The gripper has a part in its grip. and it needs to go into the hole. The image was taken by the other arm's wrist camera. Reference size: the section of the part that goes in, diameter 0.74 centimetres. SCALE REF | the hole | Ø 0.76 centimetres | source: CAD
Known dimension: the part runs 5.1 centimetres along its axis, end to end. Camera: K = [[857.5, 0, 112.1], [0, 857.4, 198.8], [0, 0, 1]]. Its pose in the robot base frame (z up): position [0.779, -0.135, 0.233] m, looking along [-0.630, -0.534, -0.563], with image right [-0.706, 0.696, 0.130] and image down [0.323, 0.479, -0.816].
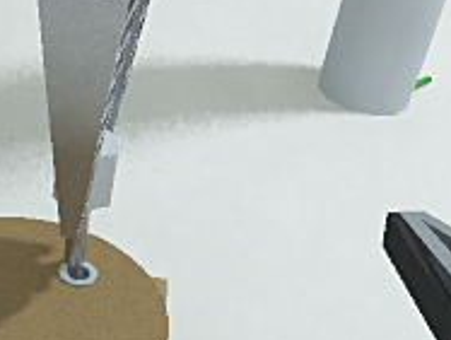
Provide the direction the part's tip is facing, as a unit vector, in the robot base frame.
[0.00, 0.00, -1.00]
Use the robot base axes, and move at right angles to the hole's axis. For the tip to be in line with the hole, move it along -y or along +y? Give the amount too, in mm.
+y, 5.0 mm
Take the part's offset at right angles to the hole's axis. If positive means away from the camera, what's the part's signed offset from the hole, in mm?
+5.1 mm
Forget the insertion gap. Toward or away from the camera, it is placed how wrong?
Too far away from the camera
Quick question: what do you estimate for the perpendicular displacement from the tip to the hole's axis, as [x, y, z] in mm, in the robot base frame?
[2.3, 5.0, 0.0]
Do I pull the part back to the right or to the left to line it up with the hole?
right
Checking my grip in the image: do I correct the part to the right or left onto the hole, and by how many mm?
Right, 2.2 mm
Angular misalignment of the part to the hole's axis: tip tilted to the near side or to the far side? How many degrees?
Unclear from this view: probably between 16° to the near side and 19° to the far side. I'd look again from closer, or from another side.
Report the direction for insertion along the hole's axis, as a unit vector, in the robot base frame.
[0.00, 0.00, -1.00]
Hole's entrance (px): (78, 272)
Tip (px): (73, 262)
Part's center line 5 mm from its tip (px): (74, 251)
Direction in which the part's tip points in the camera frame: [-0.13, 0.82, 0.56]
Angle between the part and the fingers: 0°
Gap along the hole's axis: 0.2 mm
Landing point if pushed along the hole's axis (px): (73, 262)
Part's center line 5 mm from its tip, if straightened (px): (74, 251)
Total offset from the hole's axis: 5.5 mm
